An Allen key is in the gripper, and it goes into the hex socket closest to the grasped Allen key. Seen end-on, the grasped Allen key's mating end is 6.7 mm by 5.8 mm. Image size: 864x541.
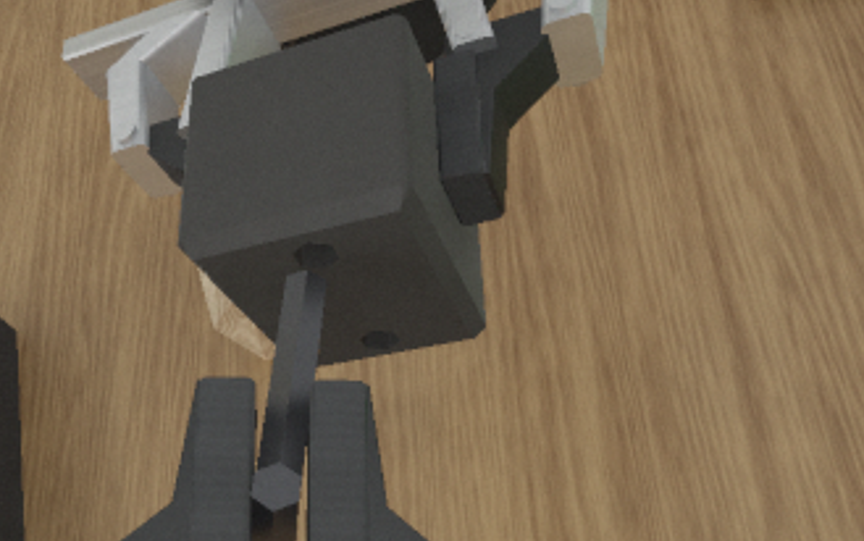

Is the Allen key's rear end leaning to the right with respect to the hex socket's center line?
no

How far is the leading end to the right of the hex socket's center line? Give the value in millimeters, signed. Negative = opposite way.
-1.3

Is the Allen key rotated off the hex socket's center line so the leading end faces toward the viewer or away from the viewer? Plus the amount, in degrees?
away, 7.4°

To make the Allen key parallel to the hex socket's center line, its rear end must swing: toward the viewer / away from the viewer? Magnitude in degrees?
away, 7.4°
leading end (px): (306, 282)
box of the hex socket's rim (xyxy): [292, 243, 339, 268]
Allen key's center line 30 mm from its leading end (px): (280, 464)
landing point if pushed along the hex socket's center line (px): (307, 252)
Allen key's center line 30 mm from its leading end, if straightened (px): (303, 478)
